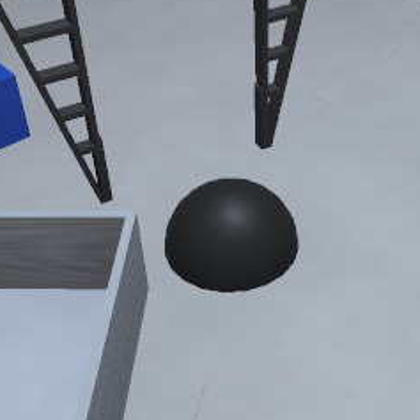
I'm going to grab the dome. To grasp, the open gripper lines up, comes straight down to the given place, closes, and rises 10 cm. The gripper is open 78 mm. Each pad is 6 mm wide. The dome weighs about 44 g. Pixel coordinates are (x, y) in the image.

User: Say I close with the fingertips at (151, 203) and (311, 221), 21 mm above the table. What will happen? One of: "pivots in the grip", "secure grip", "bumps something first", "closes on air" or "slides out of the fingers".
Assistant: slides out of the fingers
